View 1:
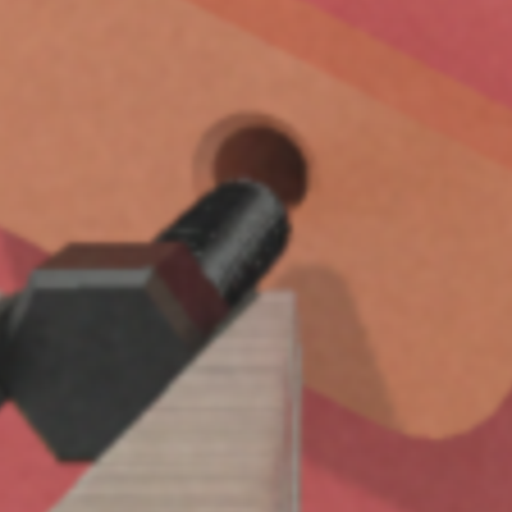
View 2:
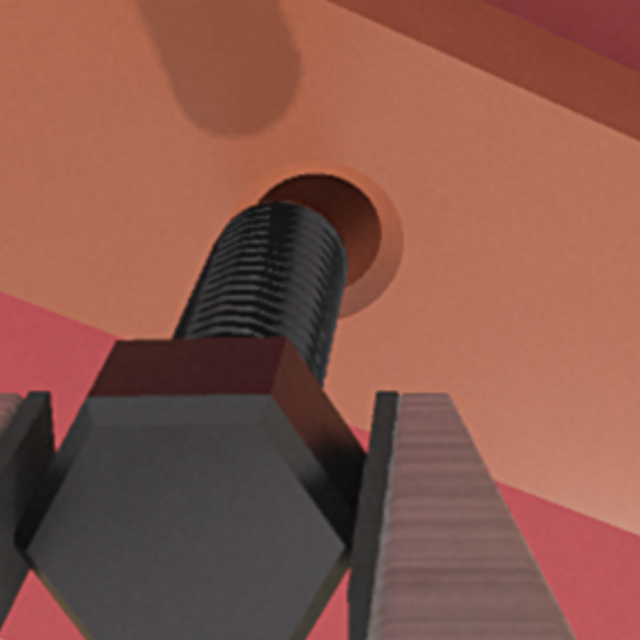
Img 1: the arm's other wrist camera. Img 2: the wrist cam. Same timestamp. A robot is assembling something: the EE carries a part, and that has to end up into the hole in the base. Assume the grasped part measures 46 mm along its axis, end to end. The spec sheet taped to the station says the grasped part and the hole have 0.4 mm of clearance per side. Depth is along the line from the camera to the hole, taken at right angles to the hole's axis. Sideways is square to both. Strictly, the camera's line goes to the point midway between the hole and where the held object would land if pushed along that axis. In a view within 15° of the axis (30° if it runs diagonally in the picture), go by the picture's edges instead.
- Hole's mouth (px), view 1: [254, 177]
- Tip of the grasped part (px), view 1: [243, 225]
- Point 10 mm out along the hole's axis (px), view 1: [222, 193]
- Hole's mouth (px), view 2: [314, 243]
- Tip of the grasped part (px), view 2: [280, 261]
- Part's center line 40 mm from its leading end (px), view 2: [202, 497]
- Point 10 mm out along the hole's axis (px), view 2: [315, 290]
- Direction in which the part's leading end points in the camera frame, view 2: [0.00, -0.28, 0.96]
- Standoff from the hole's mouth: 11.3 mm
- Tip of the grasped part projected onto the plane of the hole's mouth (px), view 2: [282, 210]
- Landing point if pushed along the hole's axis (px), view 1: [278, 205]
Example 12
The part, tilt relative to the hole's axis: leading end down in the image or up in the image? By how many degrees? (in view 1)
Up, 6°
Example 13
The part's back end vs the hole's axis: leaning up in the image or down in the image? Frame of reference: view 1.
Down
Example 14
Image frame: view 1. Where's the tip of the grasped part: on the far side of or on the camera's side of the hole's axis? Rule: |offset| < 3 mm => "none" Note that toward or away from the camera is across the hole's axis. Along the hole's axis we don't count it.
none
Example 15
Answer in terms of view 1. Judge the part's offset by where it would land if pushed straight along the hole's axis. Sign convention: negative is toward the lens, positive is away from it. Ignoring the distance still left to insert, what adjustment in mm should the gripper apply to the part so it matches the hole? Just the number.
0.9
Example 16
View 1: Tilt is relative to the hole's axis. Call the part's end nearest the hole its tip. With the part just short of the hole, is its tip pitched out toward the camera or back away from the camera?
Back away from the camera
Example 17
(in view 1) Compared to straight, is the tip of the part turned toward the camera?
No
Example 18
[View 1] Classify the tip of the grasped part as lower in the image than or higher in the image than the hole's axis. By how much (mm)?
Lower, 4.5 mm
